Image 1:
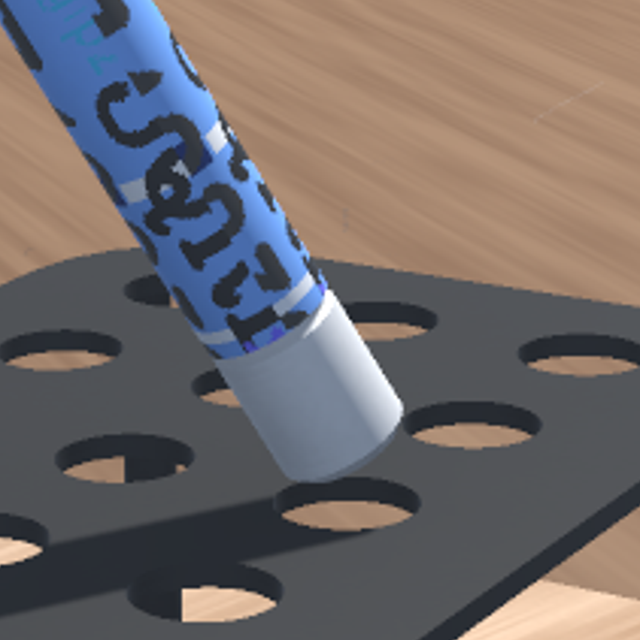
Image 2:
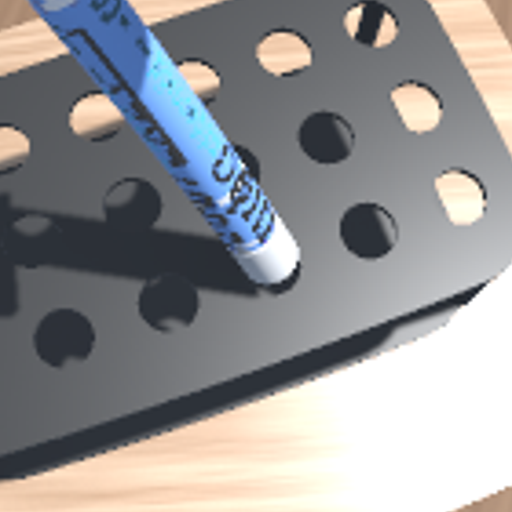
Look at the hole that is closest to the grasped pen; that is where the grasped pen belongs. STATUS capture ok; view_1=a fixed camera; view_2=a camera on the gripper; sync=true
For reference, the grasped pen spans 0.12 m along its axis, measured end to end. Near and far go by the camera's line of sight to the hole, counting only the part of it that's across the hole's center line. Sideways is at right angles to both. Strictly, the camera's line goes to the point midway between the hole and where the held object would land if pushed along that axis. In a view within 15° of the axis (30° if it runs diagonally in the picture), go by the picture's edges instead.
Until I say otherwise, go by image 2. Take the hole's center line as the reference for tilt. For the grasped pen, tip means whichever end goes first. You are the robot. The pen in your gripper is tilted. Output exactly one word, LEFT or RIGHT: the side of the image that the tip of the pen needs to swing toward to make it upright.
LEFT
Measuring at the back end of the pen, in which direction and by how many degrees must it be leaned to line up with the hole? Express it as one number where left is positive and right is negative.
-28°
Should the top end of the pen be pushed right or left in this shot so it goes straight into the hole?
Right.
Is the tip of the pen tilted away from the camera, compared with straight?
No
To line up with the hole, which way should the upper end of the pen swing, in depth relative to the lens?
Toward the lens
